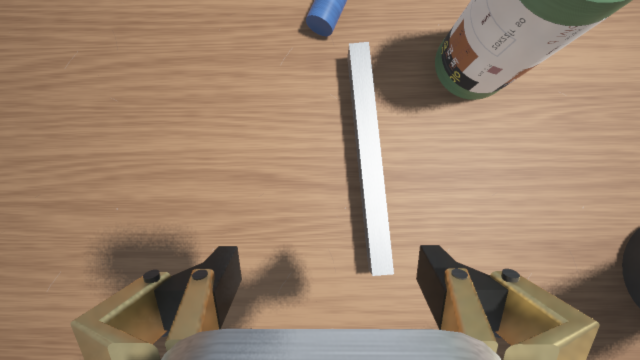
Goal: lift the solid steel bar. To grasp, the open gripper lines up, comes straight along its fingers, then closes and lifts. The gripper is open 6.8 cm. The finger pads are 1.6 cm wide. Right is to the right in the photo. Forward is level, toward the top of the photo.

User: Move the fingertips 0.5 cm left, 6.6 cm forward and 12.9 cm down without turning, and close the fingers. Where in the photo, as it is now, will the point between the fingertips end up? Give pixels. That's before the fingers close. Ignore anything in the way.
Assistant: (321, 154)

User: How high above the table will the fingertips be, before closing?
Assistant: 0.7 cm

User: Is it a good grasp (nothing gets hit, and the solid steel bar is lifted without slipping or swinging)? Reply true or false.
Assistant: false

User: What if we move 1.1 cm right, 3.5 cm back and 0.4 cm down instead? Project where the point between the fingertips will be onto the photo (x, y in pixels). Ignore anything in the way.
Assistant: (357, 355)

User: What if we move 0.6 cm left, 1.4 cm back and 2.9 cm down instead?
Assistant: (315, 280)

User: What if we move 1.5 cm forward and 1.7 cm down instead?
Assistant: (328, 222)
